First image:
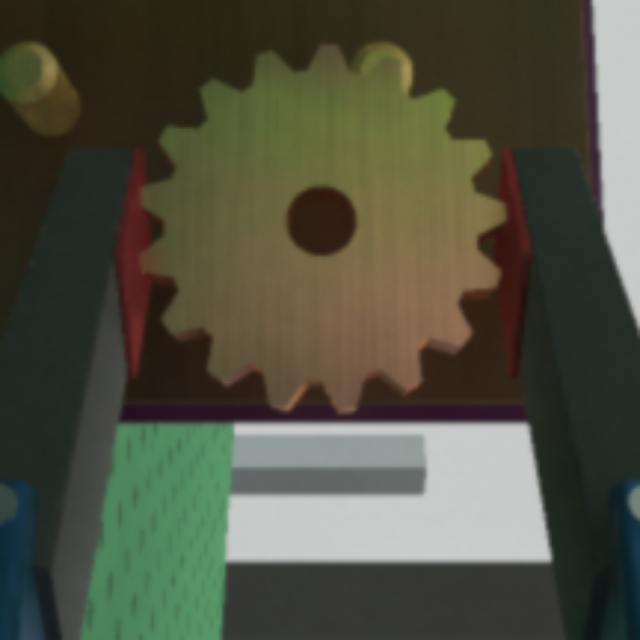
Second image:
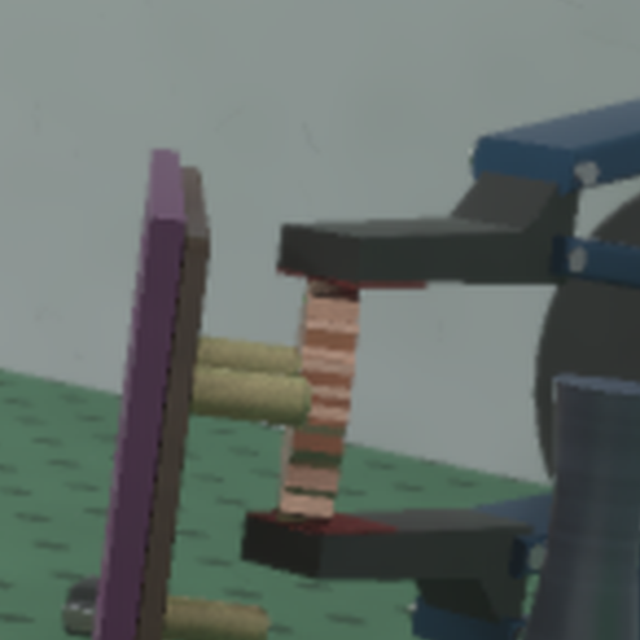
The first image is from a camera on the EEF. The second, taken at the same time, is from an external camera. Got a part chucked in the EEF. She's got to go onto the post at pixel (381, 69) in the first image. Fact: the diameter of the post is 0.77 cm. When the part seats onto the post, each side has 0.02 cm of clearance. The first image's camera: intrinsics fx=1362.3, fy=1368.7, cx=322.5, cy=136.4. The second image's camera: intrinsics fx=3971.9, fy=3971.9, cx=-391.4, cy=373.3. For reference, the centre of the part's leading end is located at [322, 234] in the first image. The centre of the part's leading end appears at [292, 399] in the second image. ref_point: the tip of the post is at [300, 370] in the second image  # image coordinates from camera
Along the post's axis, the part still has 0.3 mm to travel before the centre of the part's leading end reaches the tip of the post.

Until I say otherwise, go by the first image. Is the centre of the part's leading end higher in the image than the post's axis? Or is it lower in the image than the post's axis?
lower
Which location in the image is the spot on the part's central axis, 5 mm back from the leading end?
[321, 226]
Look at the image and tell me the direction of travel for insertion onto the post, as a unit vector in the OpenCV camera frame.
[0.00, 0.24, 0.97]
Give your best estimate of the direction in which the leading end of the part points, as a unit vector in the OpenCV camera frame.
[0.01, 0.25, 0.97]
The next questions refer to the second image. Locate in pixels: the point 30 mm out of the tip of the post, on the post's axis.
[486, 392]
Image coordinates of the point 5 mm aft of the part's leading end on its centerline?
[322, 402]
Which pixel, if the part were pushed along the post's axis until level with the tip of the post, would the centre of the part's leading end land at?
[290, 398]
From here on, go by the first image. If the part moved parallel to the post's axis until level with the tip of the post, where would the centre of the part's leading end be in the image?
[322, 234]
